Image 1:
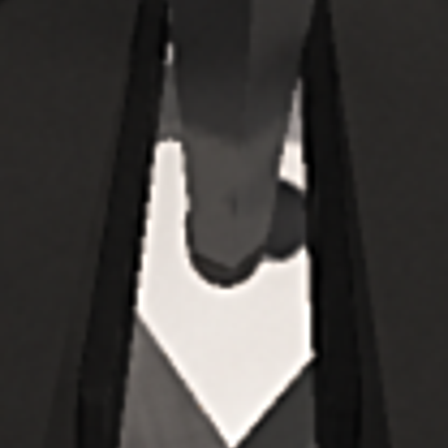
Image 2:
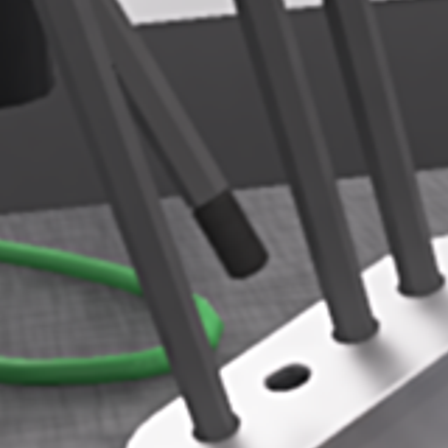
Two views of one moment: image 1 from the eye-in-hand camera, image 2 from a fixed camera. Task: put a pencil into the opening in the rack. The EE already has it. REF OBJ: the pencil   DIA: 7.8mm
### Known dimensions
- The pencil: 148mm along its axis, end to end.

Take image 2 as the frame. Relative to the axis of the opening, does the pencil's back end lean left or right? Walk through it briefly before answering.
Leading end at (252,271)
30 mm back along its center line: (162,119)
If it were straight, that would be at (201,115)
The difference has a component of 39.6 px left
At about 6.19 px/mm, that's 39.6 / 6.19 = 6.4 mm
Its back end leans asin(6.4 / 30) = 12° that way, so its leading end points right
So: Left
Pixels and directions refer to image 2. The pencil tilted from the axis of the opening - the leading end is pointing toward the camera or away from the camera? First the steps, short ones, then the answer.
If it were straight, the pencil would be seen about 61° from end-on
It's seen about 77° from end-on
Its back end leans 77 - 61 = 16° away from the camera, so its leading end points toward the camera
So: Toward
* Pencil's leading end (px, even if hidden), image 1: (225,245)
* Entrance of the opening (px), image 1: (272,218)
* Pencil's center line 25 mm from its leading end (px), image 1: (227,203)
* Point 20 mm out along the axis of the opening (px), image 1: (231,242)
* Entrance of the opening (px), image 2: (287,377)
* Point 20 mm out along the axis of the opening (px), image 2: (256,284)
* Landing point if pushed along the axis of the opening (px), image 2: (287,377)
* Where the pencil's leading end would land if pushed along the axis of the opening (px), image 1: (272,218)
